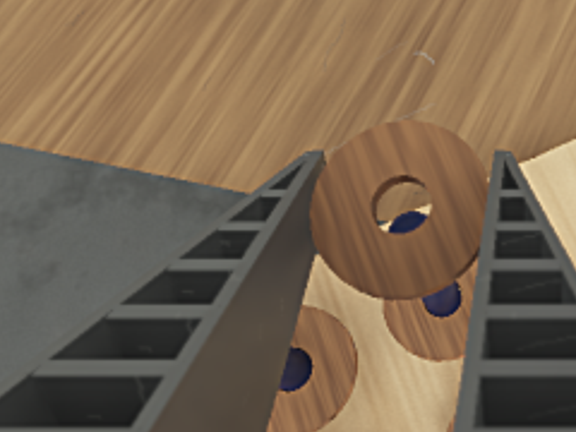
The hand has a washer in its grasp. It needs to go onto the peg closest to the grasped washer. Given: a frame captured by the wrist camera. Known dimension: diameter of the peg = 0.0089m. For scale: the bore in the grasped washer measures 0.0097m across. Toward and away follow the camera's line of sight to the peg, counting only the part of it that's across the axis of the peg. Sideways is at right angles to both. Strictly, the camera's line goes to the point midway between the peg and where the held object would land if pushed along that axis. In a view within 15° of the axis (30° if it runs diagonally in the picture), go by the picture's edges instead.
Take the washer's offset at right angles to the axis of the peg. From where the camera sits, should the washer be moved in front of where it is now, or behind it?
in front
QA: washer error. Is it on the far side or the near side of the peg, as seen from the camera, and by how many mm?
Far side, 2 mm
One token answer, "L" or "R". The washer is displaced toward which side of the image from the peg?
R
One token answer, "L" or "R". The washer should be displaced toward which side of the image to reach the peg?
L
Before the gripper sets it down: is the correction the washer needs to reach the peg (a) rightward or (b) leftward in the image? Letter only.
b
